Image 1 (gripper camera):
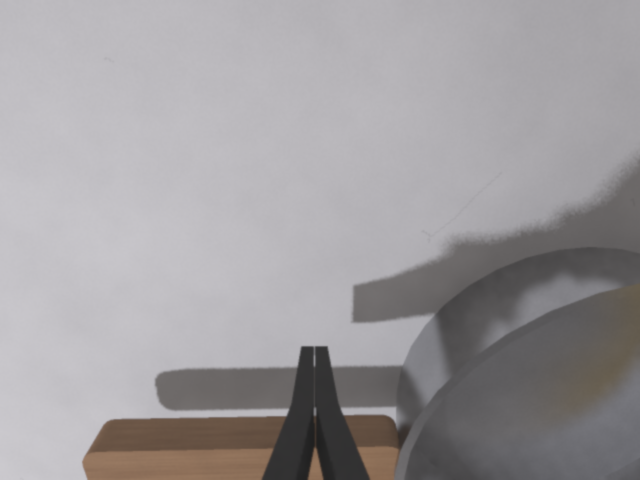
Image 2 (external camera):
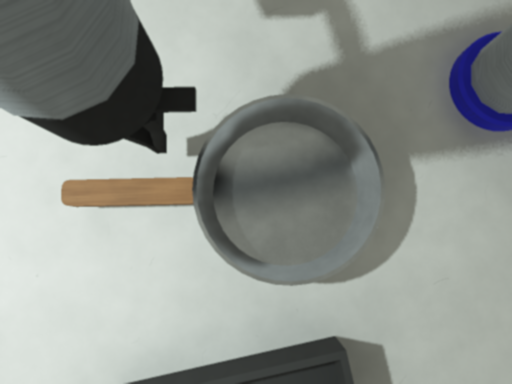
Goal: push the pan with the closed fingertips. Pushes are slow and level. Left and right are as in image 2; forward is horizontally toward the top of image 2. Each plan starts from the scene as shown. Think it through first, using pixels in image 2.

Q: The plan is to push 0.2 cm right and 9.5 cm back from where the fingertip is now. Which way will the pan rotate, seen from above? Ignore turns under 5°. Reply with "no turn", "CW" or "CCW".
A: Center of mass: (277, 191)
Path: (161, 144) to (161, 256)
Looking along the push, its line passes 9.9 cm right of the center of mass.
Pushing on the right turns it counterclockwise.
Answer: CCW

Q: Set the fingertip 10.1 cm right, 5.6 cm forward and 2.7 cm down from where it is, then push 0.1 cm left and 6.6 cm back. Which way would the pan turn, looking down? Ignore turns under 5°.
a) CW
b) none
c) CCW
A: Center of mass: (277, 191)
Path: (277, 91) to (276, 161)
Looking along the push, its line passes 0.1 cm right of the center of mass.
That leaves almost no lever to turn it.
Answer: b

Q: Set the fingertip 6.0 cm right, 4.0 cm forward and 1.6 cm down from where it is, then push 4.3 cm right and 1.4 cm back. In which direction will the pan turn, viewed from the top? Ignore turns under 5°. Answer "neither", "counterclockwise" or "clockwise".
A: Center of mass: (277, 191)
Path: (233, 105) to (280, 120)
Looking along the push, its line passes 6.2 cm left of the center of mass.
Pushing on the left turns it clockwise.
Answer: clockwise

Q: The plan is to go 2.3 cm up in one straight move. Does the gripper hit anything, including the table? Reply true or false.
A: Path of the gripper's tip: (161, 144) to (155, 137)
Height above the table: 3.1 cm to 5.4 cm
Nothing is in the way.
Answer: false

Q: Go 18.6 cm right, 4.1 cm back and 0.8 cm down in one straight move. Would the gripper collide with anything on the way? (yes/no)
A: Path of the gripper's tip: (161, 144) to (377, 192)
Height above the table: 3.1 cm to 2.3 cm
After 2.7 cm, a finger hits the pan at (197, 157).
Answer: yes

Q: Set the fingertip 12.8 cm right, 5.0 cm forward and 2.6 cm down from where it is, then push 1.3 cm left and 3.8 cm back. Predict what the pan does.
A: Center of mass: (277, 191)
Path: (307, 98) to (293, 138)
Looking along the push, its line passes 0.1 cm right of the center of mass.
That leaves almost no lever to turn it.
Answer: It slides along with almost no turn.

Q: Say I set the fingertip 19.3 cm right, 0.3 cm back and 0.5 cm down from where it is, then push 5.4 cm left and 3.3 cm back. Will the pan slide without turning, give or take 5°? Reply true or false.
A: Center of mass: (277, 191)
Path: (386, 148) to (324, 185)
Looking along the push, its line passes 1.8 cm left of the center of mass.
Pushing on the left turns it clockwise.
Answer: false
